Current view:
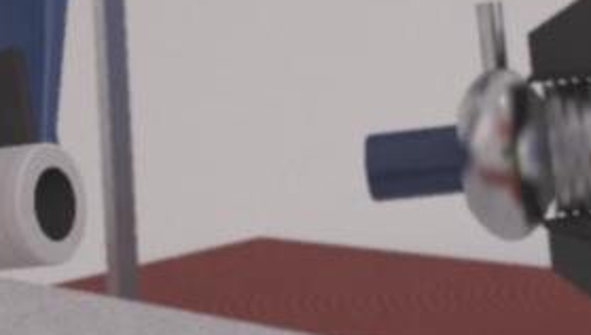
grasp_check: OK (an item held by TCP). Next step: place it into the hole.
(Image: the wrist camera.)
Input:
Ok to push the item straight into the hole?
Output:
Yes. It's lined up and straight, so guide it straight in.
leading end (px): [370, 168]
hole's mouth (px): [55, 203]
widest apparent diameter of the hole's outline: 76 px
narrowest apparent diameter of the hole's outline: 42 px
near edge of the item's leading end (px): [364, 168]
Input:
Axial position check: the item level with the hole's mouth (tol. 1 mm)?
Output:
no
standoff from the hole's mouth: 53 mm
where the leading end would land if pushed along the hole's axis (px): [55, 200]
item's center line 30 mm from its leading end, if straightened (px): [559, 148]
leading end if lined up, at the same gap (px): [371, 171]
